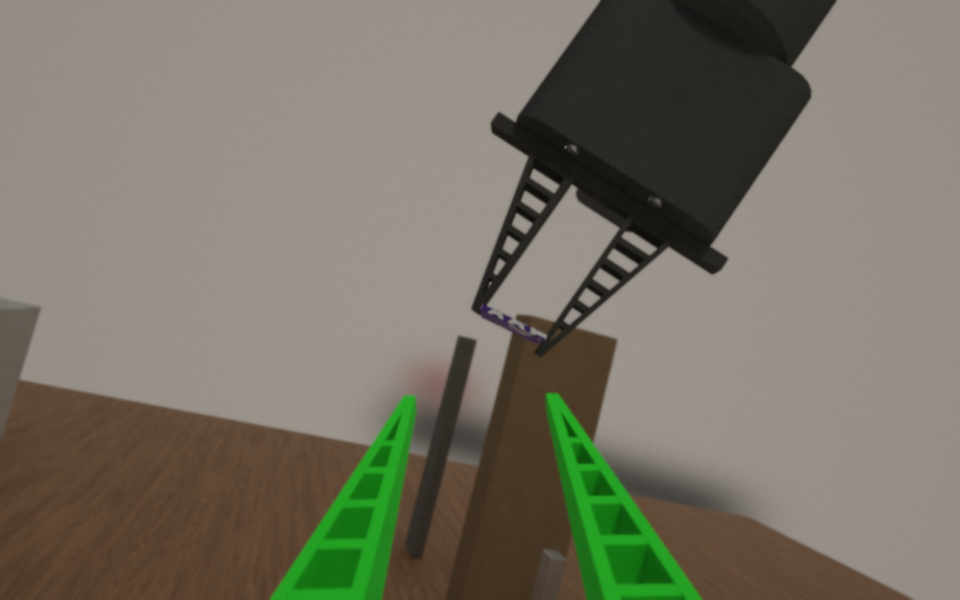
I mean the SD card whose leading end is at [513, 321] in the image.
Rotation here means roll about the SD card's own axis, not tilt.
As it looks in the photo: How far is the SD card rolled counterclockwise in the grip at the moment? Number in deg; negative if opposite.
9
